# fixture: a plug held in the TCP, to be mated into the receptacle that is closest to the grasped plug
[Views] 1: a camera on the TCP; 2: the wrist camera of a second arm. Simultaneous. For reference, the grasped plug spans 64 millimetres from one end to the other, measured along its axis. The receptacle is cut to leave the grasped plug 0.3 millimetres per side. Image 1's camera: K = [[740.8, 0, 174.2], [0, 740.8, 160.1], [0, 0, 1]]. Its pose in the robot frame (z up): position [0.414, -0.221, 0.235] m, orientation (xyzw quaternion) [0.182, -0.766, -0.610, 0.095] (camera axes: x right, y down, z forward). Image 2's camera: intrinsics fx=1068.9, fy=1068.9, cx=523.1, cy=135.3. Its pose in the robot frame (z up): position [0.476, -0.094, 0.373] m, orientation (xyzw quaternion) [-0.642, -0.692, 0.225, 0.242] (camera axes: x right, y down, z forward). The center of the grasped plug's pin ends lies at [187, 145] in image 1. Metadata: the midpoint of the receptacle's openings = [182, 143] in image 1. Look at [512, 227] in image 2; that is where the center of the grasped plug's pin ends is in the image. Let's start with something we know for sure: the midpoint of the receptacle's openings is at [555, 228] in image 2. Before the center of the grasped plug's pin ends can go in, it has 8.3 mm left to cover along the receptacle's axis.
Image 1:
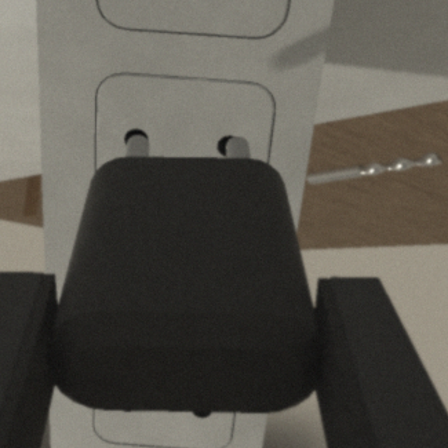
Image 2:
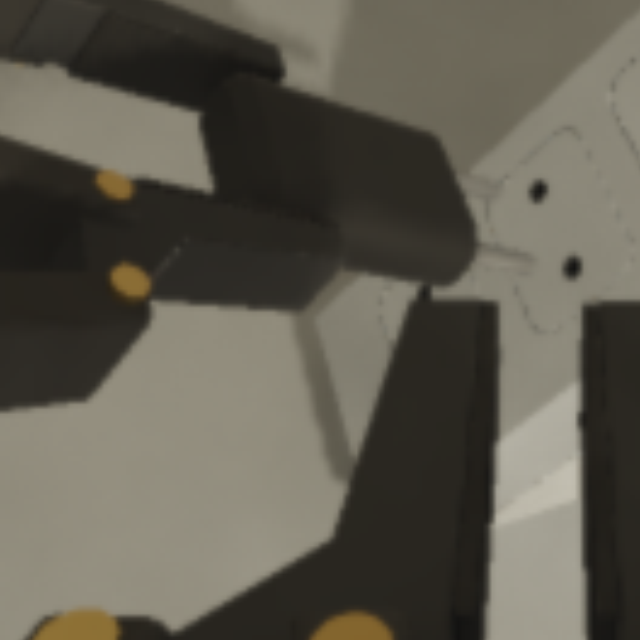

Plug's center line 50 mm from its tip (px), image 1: [185, 307]
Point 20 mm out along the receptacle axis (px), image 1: [178, 192]
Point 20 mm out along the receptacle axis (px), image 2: [485, 209]
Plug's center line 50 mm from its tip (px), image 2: [298, 173]
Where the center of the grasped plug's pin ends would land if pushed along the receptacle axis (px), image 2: [540, 235]
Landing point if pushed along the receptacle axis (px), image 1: [189, 126]

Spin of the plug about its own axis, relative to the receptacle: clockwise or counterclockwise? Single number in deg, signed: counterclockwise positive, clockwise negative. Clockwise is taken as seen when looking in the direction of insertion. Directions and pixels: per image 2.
+3

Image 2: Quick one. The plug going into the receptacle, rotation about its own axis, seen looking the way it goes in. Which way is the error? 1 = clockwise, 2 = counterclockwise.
2

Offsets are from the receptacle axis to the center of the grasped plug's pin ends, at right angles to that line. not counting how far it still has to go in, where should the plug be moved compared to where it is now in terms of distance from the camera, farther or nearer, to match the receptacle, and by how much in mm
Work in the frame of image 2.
nearer, 3.4 mm

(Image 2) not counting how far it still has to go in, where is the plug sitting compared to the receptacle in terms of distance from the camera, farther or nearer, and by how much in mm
farther, 3.4 mm

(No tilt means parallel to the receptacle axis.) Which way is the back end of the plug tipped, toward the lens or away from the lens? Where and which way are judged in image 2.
Away from the lens

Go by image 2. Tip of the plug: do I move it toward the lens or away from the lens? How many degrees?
Away from the lens, 2°
